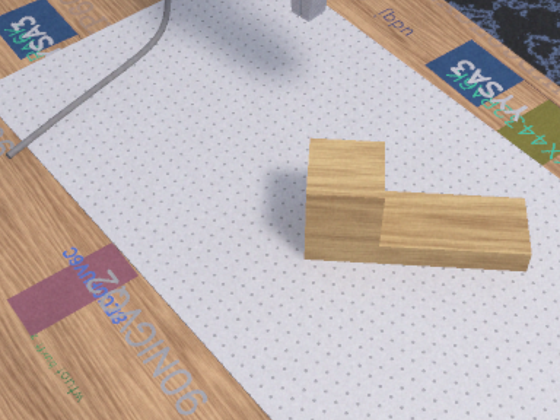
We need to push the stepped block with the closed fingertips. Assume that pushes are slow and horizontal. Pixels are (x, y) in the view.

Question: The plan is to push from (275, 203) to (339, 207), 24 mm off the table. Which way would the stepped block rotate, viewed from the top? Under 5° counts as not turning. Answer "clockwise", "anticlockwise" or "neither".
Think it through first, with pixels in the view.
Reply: In the view, it goes mostly right.
The center of mass is at (383, 212).
The push's line passes through the center of mass.
Pushing right, through the center of mass, slides it with almost no turn.
Answer: neither
